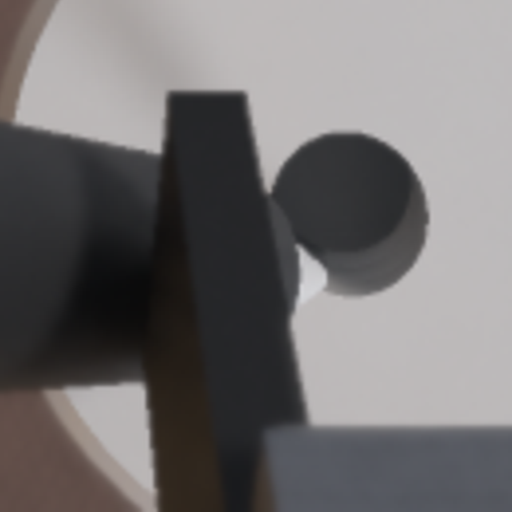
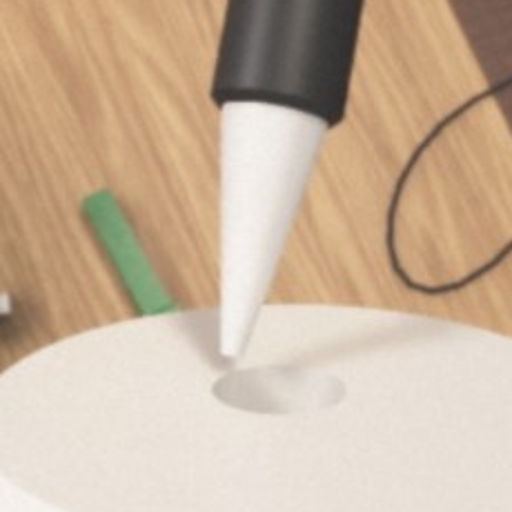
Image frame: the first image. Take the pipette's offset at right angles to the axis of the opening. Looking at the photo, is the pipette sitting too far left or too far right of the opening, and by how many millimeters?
Too far left, 2.9 mm

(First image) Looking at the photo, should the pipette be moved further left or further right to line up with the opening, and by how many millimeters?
Further right, 2.9 mm

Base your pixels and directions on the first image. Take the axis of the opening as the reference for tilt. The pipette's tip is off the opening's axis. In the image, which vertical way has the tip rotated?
Down

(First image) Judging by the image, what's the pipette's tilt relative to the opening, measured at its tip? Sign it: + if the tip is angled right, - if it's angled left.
17°

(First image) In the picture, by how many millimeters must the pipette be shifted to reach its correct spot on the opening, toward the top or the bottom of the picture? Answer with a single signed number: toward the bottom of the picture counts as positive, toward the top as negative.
-4.7 mm

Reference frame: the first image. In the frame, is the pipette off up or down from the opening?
down

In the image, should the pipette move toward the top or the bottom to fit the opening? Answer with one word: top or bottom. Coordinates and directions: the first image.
top
